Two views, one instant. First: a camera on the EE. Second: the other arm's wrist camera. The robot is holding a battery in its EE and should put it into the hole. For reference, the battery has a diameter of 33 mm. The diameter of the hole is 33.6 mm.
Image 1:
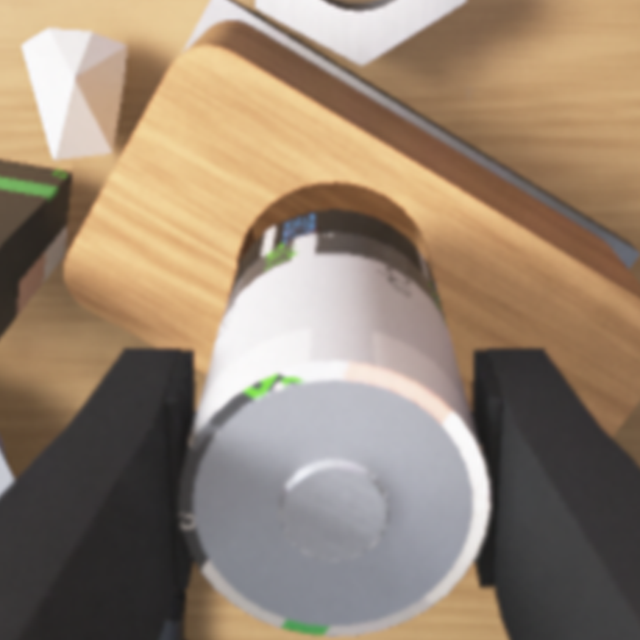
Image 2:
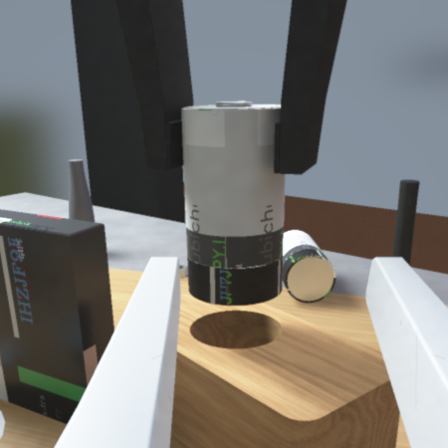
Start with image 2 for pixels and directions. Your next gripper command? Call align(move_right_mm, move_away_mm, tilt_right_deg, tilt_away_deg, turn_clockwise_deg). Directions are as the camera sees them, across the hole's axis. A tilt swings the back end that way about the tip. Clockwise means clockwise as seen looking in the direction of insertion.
align(0.1, 0.2, 0, 0, 0)
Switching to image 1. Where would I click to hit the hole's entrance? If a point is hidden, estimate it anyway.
(334, 278)
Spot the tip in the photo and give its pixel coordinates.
(333, 310)
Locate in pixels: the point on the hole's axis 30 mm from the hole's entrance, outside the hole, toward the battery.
(334, 343)
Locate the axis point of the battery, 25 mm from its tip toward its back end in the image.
(333, 373)
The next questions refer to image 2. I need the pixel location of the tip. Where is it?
(235, 289)
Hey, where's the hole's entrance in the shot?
(235, 328)
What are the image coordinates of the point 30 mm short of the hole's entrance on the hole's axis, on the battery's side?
(235, 248)
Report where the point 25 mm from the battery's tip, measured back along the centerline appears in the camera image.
(234, 219)
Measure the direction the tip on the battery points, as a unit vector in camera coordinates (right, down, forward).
[0.02, 0.93, 0.37]
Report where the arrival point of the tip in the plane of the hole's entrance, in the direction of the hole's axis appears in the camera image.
(235, 328)
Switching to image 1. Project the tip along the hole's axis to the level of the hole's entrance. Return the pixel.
(333, 279)
